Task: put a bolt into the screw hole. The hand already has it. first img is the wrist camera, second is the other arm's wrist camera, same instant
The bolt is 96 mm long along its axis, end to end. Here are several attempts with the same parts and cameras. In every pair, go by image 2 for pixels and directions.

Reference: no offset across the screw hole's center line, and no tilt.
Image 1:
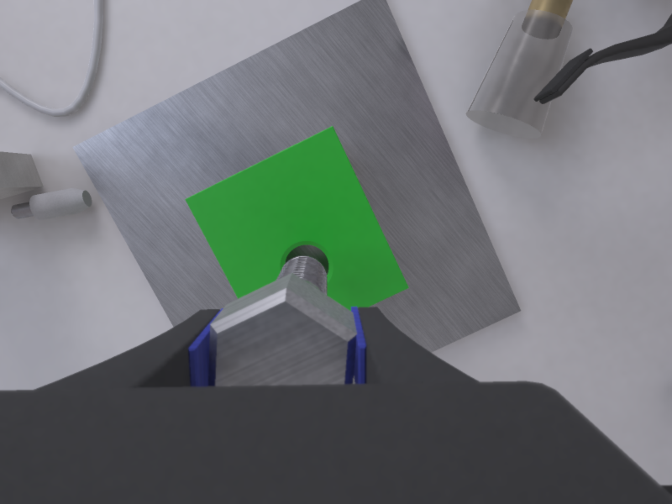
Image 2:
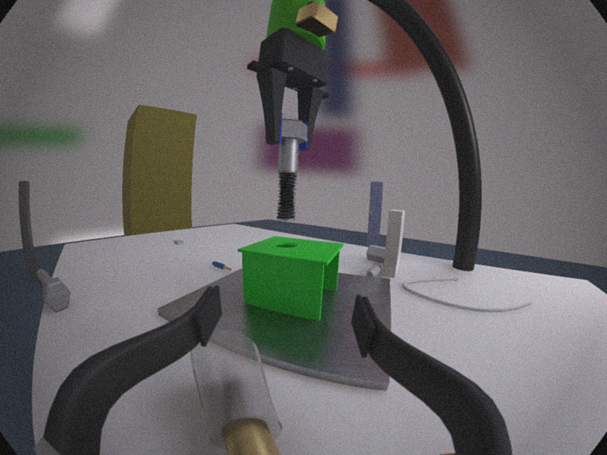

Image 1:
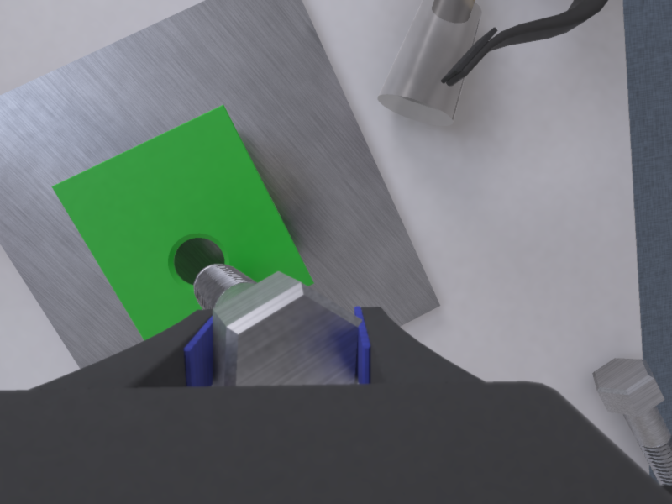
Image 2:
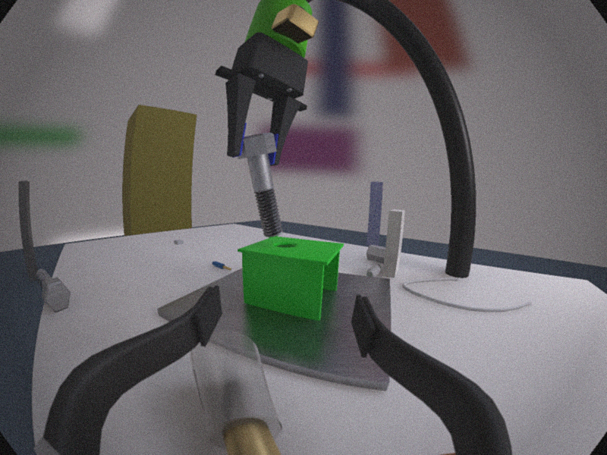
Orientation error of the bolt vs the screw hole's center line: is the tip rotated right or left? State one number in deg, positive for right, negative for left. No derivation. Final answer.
12.3
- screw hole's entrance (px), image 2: (285, 244)

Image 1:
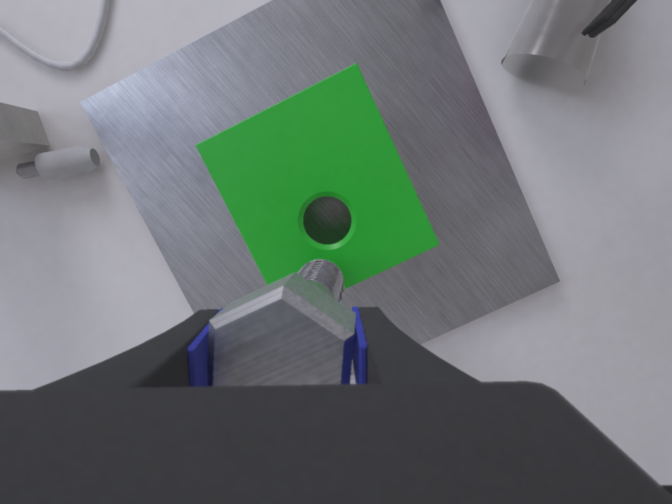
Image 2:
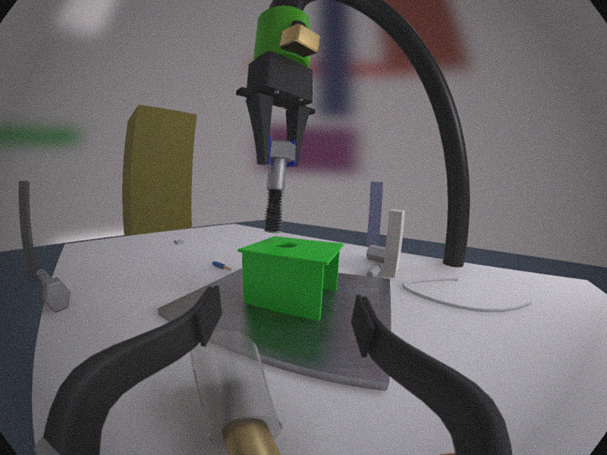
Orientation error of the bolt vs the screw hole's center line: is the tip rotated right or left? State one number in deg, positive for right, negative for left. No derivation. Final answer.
-2.4
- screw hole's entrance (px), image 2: (285, 244)

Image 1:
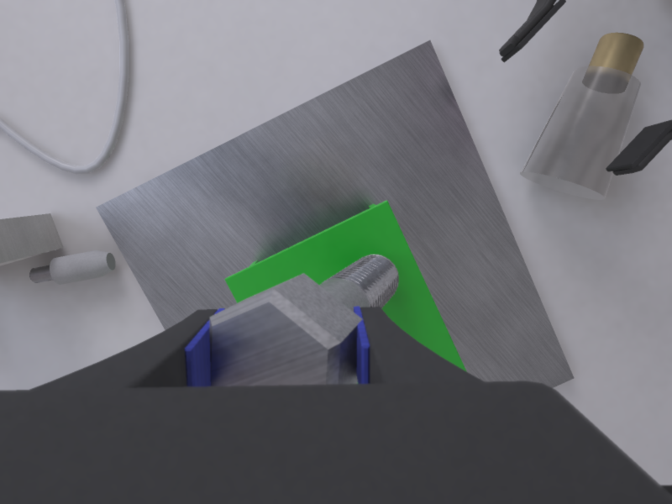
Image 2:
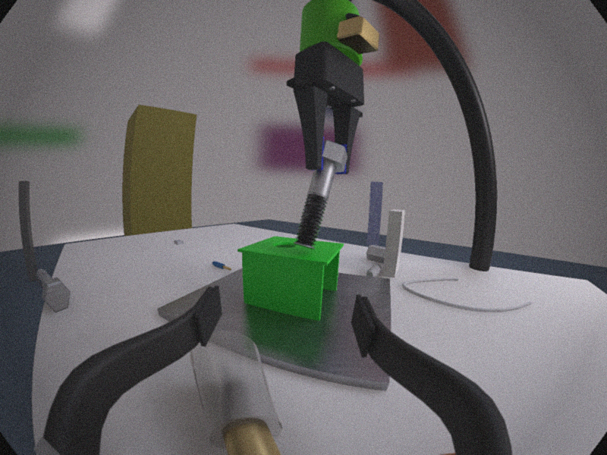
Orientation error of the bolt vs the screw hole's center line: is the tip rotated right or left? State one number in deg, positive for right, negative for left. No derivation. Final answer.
-13.9
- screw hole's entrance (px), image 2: (285, 244)

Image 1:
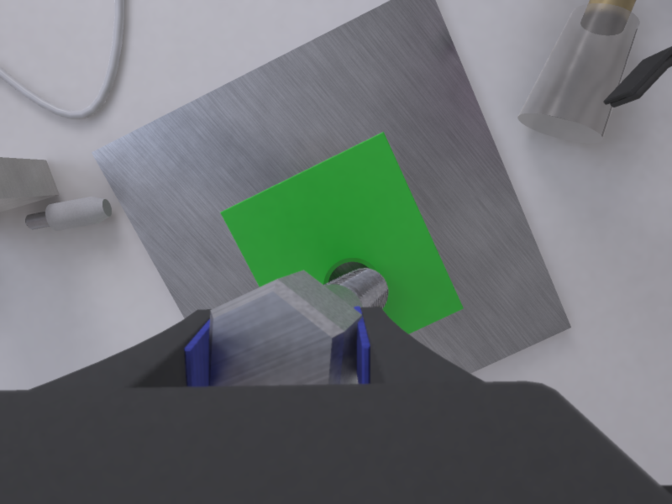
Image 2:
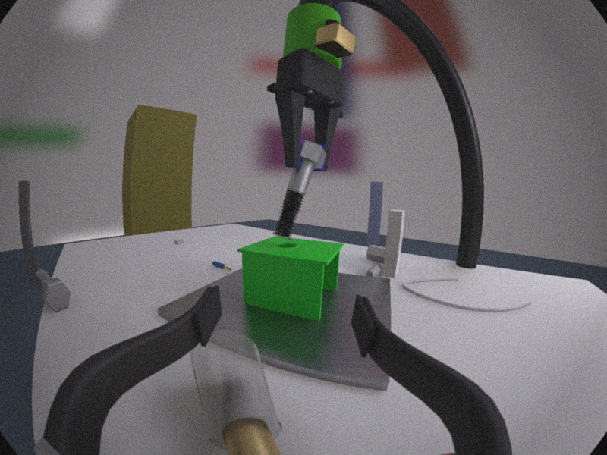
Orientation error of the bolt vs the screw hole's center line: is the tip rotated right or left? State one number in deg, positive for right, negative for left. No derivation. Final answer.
-15.9
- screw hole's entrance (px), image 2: (285, 244)

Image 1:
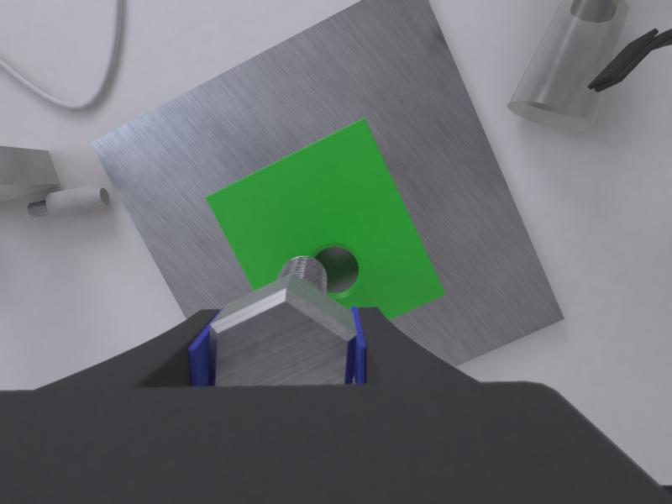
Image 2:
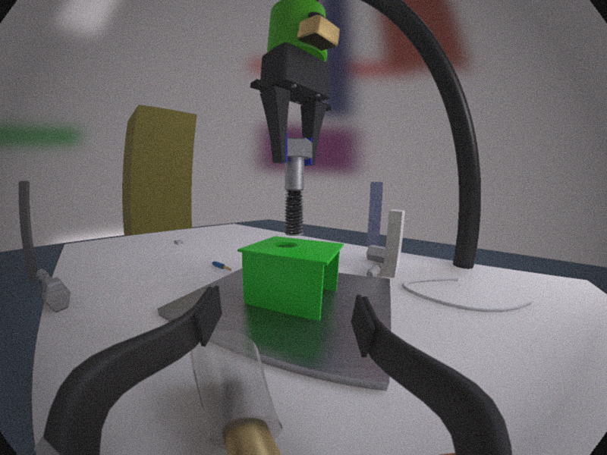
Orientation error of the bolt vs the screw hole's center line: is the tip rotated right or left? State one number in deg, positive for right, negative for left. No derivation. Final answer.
1.7
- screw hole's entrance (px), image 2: (285, 244)
